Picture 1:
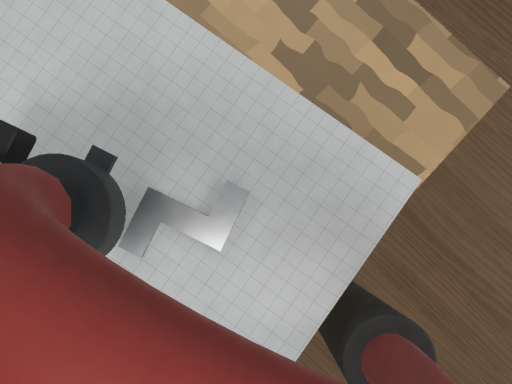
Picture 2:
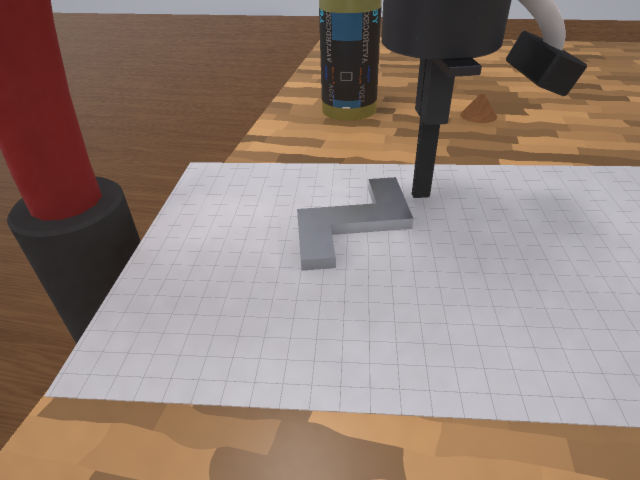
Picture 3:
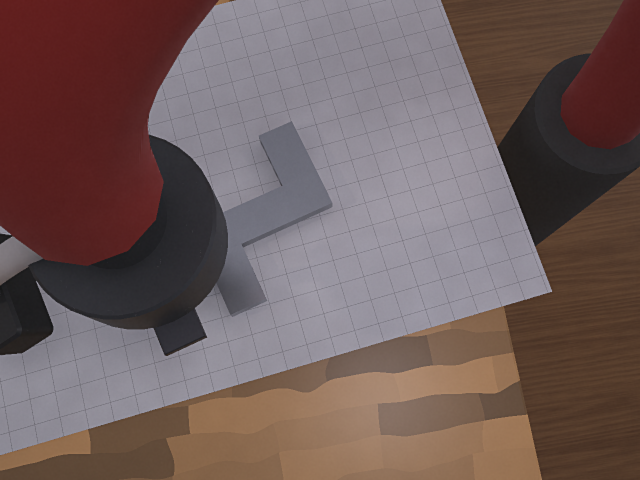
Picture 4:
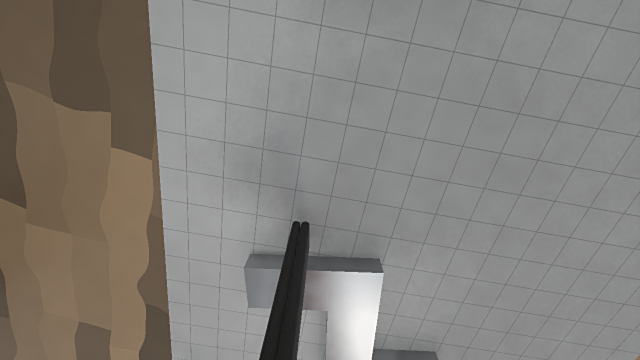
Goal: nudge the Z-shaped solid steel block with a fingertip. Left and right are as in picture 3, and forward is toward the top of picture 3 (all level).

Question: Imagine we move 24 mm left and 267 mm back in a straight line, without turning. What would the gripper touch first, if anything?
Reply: The wooden cone
